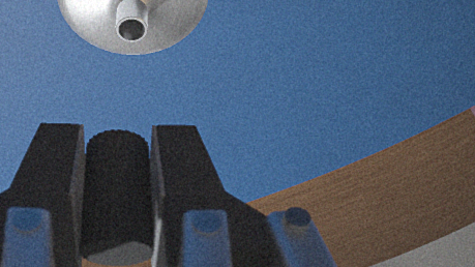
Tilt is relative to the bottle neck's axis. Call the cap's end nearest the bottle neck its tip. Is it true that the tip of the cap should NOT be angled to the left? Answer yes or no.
yes
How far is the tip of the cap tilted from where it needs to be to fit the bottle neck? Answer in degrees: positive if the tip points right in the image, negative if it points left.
-2°
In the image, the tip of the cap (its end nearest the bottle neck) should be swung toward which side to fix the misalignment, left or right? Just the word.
right
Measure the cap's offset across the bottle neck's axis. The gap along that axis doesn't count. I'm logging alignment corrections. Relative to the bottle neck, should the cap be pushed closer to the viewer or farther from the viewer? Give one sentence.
It should be pushed closer to the viewer.
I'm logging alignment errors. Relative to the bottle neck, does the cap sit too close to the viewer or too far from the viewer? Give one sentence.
It sits too far from the viewer.
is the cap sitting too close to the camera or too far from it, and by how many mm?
too far from the camera, 2.6 mm
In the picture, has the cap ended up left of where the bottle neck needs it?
Yes
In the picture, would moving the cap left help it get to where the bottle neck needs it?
No
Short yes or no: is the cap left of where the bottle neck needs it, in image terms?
Yes
